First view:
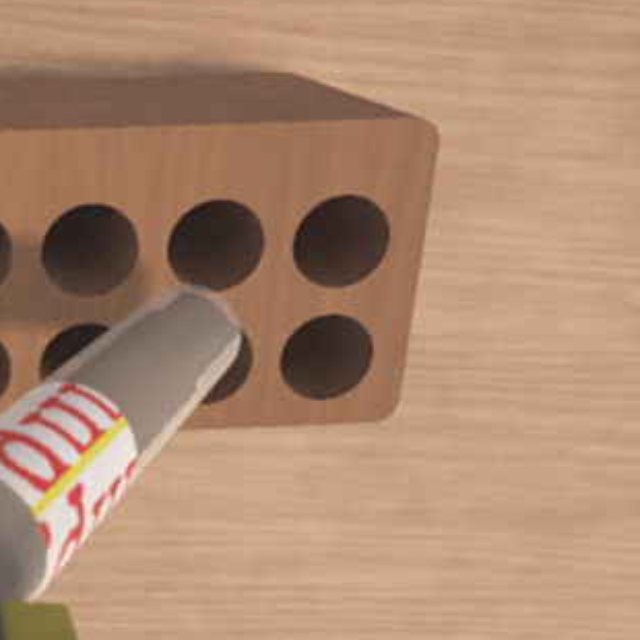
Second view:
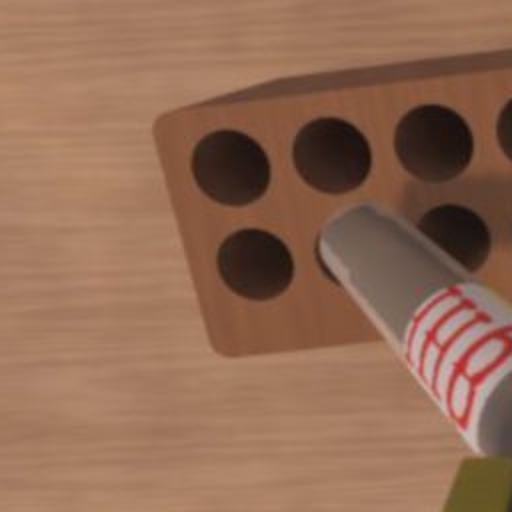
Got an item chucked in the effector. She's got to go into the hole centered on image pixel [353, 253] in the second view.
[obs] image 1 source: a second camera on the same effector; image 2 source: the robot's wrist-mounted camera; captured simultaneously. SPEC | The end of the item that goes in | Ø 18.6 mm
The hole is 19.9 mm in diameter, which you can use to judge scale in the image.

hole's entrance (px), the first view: [216, 246]
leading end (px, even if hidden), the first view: [190, 331]
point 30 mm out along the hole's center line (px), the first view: [271, 297]
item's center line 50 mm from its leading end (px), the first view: [96, 421]
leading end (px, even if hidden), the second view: [361, 237]
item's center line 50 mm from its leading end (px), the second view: [437, 314]
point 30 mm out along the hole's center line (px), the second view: [309, 298]
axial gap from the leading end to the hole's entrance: 20.7 mm
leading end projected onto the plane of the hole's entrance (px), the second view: [387, 212]
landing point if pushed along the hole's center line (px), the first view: [160, 293]
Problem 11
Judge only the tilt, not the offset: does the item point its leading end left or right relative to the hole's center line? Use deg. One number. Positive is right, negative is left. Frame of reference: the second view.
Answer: -33
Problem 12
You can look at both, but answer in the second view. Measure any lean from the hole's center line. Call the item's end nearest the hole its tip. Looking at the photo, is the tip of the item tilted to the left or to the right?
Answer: To the left.
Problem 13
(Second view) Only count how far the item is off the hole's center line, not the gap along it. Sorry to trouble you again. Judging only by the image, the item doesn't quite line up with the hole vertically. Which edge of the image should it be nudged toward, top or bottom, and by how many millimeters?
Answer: Bottom, 11.0 mm
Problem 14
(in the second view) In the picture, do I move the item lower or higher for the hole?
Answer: Move it lower in the picture.
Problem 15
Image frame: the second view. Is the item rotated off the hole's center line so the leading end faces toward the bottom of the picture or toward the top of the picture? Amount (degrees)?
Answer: up, 1°
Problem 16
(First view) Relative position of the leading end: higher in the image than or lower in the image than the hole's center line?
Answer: lower
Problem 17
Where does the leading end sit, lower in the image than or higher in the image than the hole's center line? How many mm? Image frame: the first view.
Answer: lower, 10.0 mm
